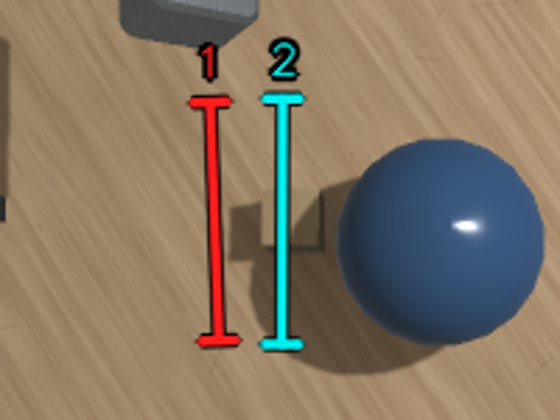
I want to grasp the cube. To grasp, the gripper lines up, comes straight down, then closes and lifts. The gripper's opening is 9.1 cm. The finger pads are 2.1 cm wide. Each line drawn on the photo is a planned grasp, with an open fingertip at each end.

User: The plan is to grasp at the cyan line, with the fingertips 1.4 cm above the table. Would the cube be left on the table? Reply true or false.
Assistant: false
